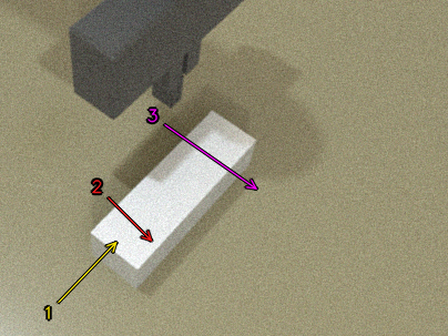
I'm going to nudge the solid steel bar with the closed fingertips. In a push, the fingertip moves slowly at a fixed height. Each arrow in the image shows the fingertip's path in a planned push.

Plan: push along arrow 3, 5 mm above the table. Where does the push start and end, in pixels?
From (164, 124) to (256, 188)

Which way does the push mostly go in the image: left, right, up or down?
right

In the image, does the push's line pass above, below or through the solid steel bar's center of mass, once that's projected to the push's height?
Above it

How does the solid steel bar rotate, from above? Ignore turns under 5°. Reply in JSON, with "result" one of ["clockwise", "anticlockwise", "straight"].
{"result": "clockwise"}
